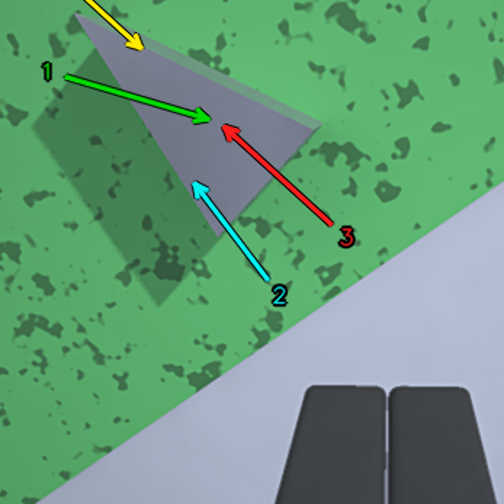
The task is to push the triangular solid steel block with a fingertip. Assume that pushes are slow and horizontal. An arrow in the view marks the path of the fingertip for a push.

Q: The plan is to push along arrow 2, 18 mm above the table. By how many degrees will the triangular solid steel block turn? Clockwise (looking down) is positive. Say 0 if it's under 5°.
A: 29
